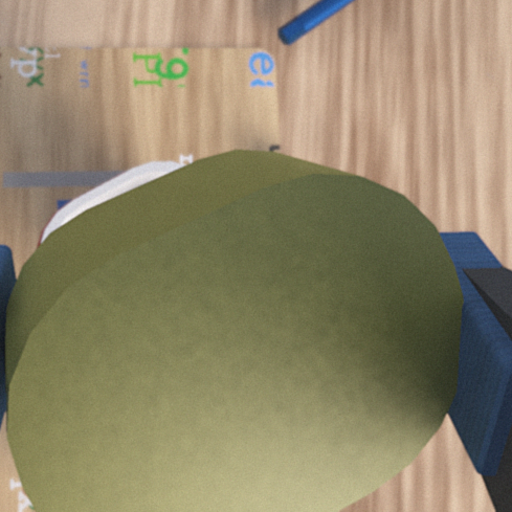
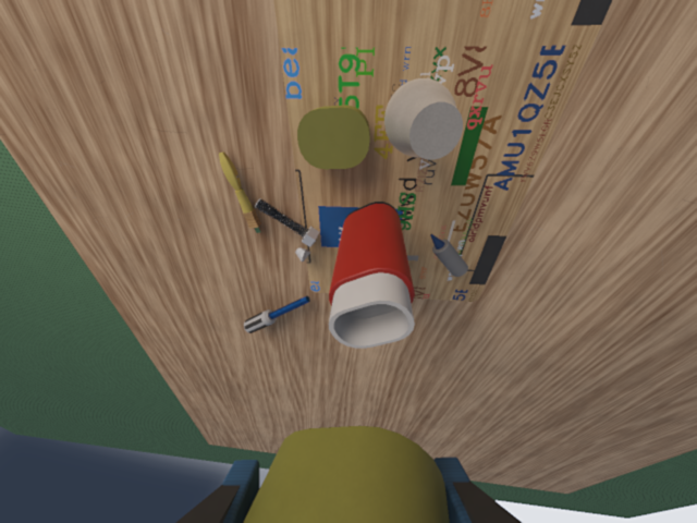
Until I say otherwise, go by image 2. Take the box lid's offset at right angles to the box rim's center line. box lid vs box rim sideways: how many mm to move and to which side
4.5 mm, right

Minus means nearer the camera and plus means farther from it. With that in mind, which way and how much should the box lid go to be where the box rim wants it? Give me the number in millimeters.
+13.5 mm

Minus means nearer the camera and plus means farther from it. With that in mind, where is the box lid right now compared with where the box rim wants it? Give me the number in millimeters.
-13.5 mm

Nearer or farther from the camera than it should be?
nearer

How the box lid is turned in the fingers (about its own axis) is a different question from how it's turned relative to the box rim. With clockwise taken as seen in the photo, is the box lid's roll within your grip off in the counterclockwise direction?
Yes

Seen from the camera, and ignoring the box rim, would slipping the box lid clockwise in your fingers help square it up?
Yes

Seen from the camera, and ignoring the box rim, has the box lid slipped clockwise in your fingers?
No

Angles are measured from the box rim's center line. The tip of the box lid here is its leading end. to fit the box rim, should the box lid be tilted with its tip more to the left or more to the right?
left

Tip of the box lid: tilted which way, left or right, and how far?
8° to the right

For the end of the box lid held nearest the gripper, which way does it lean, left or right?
left

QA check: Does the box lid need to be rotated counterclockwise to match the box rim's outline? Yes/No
Yes

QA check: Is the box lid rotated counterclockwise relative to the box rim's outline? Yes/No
No

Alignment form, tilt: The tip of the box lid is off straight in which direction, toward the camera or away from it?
The tip is off straight by 18° away from the camera.
